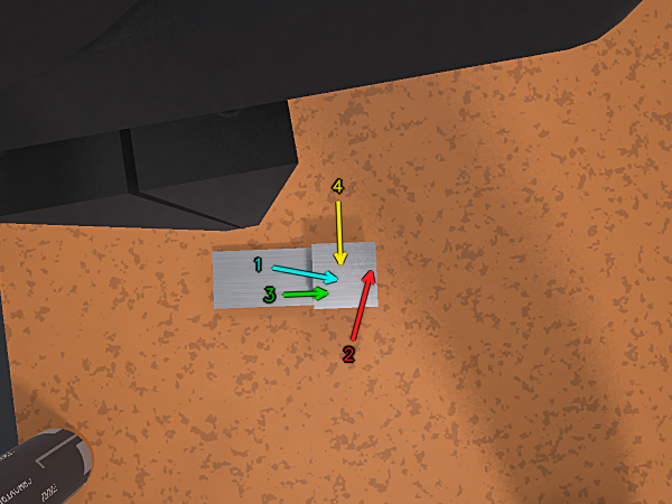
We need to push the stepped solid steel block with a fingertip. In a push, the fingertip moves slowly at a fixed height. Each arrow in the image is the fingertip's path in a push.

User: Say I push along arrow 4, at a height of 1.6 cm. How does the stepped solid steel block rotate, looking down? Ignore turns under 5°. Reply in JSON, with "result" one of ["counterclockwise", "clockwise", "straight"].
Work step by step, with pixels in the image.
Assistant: The push goes from (338, 202) to (340, 263).
In the image, it goes mostly down.
The center of mass is at (317, 276).
The push's line passes right of the center of mass.
Pushing down, right of the center of mass, turns it clockwise.
Answer: {"result": "clockwise"}
